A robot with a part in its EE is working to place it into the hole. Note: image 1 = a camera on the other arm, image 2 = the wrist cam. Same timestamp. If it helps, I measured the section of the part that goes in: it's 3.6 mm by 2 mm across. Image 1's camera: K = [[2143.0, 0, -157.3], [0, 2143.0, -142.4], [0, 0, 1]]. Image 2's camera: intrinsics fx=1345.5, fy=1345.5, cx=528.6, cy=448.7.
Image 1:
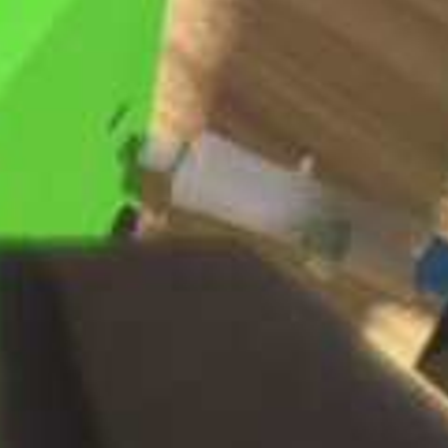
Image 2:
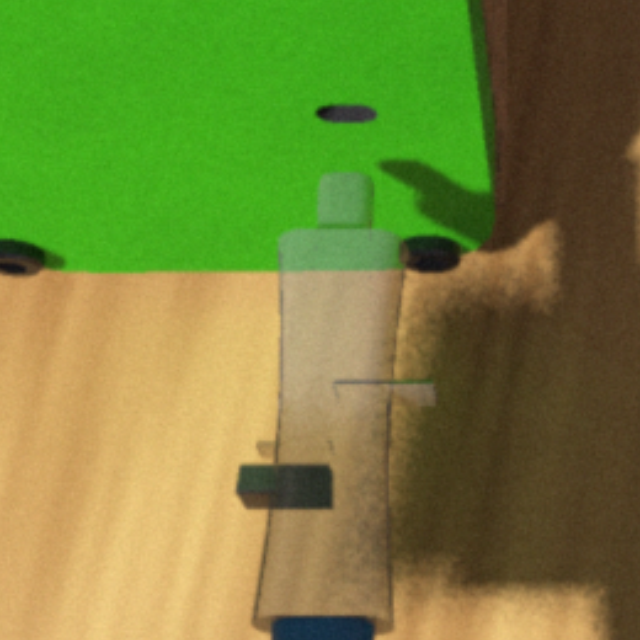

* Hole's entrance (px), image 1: (118, 115)
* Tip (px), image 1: (145, 148)
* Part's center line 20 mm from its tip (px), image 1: (329, 223)
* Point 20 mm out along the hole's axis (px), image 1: (299, 207)
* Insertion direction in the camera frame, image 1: [-0.82, -0.39, 0.40]
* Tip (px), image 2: (347, 180)
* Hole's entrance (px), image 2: (346, 113)
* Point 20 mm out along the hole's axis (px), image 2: (336, 414)
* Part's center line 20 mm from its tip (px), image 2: (331, 467)
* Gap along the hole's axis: 3 mm
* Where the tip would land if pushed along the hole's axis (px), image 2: (348, 131)
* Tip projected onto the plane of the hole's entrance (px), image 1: (115, 132)

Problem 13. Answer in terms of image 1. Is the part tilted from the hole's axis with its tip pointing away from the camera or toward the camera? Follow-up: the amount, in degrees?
6.1° away

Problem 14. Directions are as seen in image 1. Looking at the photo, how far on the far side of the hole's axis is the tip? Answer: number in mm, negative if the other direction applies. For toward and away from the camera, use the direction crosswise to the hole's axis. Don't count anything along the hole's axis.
2

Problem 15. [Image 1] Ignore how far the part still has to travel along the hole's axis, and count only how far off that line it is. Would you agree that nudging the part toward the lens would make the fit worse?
No

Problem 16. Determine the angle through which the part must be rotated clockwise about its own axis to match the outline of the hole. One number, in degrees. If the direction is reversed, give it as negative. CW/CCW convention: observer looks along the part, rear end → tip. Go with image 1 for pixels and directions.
-1.3

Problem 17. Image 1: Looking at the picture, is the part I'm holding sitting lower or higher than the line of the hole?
lower

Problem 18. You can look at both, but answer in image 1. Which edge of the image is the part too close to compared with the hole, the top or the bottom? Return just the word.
bottom
